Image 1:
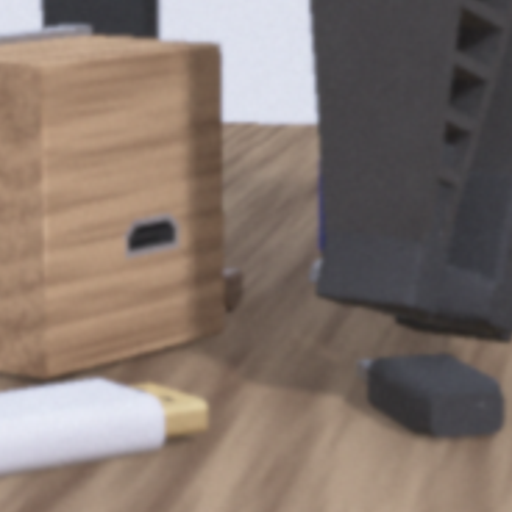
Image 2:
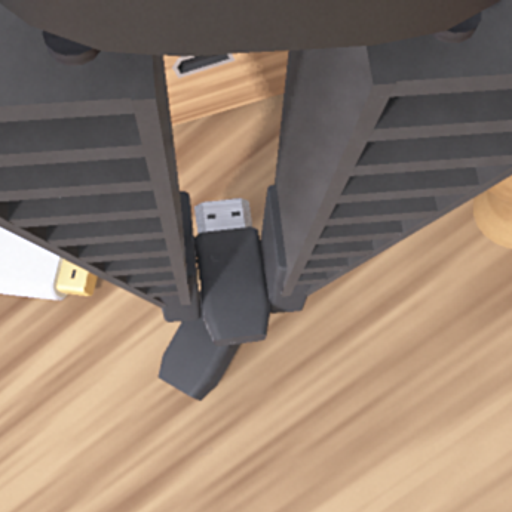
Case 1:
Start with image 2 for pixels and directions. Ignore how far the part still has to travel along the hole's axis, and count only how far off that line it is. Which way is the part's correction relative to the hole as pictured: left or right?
Left

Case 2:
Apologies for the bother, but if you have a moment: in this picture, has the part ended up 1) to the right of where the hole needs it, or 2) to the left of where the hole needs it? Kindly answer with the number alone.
1

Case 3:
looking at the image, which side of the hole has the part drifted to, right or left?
right

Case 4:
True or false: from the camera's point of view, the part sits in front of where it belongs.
False

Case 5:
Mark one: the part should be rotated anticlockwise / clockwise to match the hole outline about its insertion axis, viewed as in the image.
anticlockwise

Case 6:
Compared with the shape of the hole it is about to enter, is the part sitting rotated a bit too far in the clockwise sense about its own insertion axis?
Yes

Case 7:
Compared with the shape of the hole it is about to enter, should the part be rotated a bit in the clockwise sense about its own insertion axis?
No

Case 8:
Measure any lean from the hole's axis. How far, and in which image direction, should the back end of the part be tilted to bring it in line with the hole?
1.9° to the left

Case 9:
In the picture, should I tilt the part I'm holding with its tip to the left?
No

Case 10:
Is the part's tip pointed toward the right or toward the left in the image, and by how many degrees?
Toward the left, 1.9°

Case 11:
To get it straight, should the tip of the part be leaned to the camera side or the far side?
Lean it 2.8° to the far side.

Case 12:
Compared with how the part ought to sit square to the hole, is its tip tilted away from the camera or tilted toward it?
Toward it

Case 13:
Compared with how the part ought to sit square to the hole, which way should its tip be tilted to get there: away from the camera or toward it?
Away from the camera
